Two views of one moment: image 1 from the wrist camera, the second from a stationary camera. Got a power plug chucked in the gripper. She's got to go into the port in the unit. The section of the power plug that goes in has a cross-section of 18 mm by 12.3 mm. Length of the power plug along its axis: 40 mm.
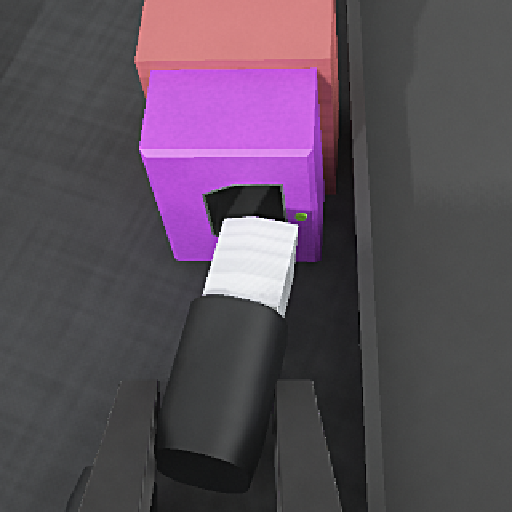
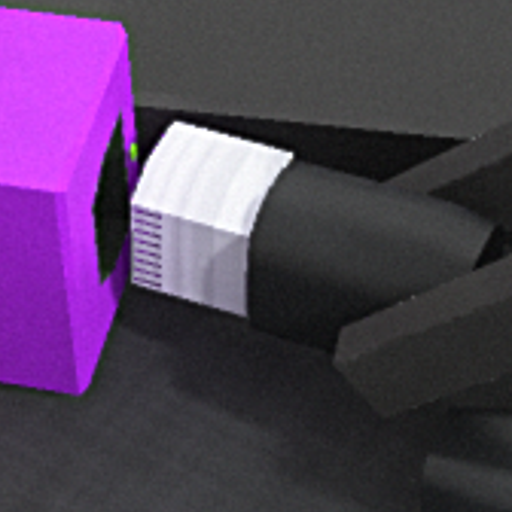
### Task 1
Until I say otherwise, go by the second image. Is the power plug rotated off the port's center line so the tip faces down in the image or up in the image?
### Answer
Up
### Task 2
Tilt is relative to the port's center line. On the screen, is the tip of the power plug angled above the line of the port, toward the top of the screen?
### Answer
Yes
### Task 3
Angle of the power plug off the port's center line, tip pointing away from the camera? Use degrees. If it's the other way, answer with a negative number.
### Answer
6
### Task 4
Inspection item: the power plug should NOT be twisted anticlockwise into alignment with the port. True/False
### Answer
False
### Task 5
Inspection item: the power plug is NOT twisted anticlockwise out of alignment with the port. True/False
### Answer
True
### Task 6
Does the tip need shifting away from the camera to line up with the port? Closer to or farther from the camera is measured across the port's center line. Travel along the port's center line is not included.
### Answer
No
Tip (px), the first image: (260, 243)
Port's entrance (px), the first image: (246, 215)
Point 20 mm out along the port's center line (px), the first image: (238, 321)
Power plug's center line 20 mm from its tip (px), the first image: (232, 350)
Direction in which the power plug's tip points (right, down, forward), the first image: [0.23, -0.85, 0.48]
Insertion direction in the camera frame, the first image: [0.07, -0.86, 0.51]
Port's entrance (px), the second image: (111, 206)
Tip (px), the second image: (152, 210)
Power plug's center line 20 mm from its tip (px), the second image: (310, 256)
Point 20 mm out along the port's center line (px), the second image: (278, 231)
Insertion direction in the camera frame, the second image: [-0.94, -0.16, 0.31]
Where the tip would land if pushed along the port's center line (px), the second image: (117, 205)
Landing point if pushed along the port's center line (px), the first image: (262, 222)
